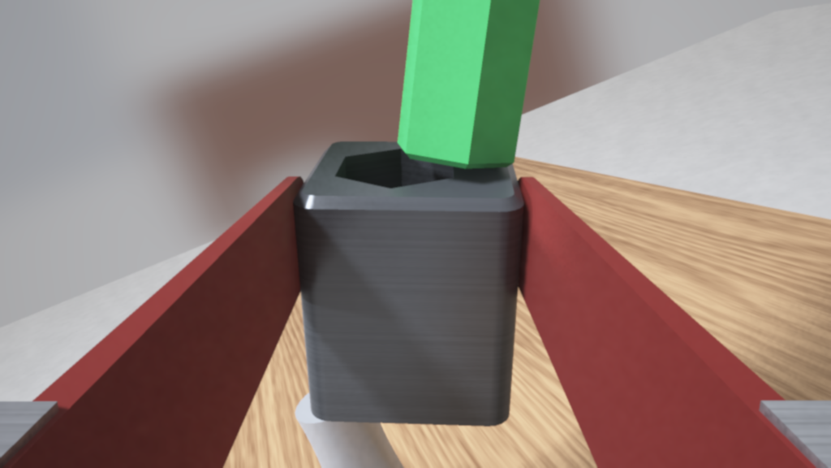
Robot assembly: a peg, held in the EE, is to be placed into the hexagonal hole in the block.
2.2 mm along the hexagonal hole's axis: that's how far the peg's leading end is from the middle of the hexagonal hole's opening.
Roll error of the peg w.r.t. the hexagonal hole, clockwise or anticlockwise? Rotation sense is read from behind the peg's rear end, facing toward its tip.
anticlockwise
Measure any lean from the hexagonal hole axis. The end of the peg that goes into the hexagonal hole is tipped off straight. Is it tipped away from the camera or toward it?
toward
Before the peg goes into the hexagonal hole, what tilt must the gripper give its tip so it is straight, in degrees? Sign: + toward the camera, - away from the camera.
-7°
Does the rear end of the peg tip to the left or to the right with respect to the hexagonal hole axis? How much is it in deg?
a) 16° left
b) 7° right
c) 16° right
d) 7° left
b
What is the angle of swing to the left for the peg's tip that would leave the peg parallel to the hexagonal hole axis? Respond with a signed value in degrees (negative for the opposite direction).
-7
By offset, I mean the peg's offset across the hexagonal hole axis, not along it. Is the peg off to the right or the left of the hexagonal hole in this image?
The right
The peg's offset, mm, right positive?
12.5 mm
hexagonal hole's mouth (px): (396, 166)
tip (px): (453, 157)
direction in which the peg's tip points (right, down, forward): [-0.11, 0.95, 0.28]
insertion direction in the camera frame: [0.00, 0.92, 0.40]
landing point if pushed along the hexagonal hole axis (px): (453, 167)
